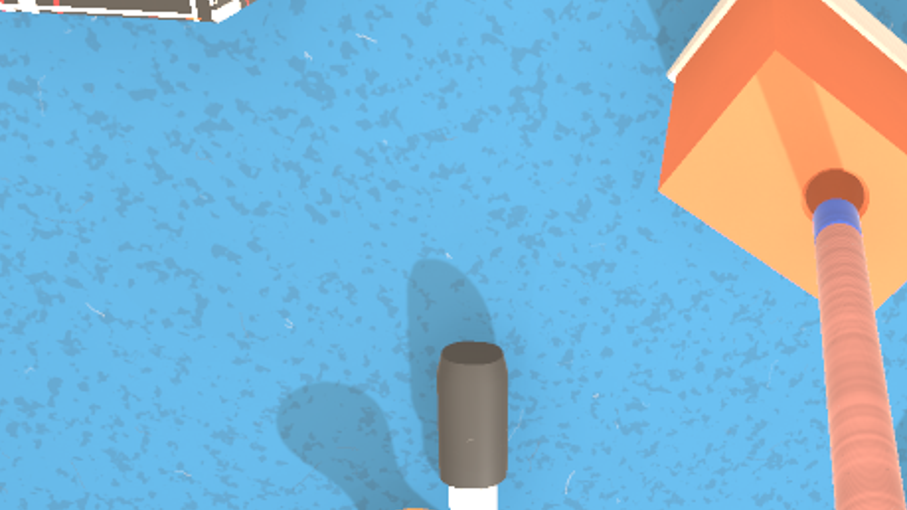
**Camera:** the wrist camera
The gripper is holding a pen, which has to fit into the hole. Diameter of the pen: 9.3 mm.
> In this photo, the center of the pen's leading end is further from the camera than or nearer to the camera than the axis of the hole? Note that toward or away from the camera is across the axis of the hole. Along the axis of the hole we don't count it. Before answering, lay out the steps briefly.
Leading end at x=835, y=217, hole at x=835, y=198
Gap along the axis ≈ 0.3 mm
Pushed straight in, it lands at x=835, y=216
Its miss has a component of 17.6 px further from the camera
Scale that way ≈ 4.43 px/mm
Offset = 17.6 / 4.43 = 4.0 mm
=> Further
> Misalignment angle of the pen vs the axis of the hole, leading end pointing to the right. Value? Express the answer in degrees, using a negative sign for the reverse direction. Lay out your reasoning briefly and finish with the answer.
Leading end at x=835, y=217
50 mm back along its center line: x=852, y=361
If it were straight, that would be at x=855, y=371
The difference has a component of 1.6 px to the left
At about 6.24 px/mm, that's 1.6 / 6.24 = 0.3 mm
Its back end leans asin(0.3 / 50) = 0° that way
=> 0
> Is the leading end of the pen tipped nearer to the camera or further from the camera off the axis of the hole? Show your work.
Leading end at x=835, y=217
50 mm back along its center line: x=852, y=361
If it were straight, that would be at x=855, y=371
The difference has a component of 10.6 px nearer to the camera
At about 4.91 px/mm, that's 10.6 / 4.91 = 2.2 mm
Its back end leans asin(2.2 / 50) = 3° that way, so its leading end points further from the camera
=> Further
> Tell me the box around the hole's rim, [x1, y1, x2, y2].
[805, 172, 864, 224]
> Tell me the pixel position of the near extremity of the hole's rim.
x=831, y=172
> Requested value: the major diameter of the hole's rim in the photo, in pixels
59 px
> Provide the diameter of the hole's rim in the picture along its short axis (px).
52 px
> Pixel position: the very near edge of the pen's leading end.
x=833, y=201
